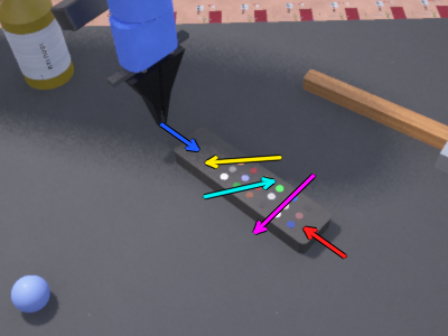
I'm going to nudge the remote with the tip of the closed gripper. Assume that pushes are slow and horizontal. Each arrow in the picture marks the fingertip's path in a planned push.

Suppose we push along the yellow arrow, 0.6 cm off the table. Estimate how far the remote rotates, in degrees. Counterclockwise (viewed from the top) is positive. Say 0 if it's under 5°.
19
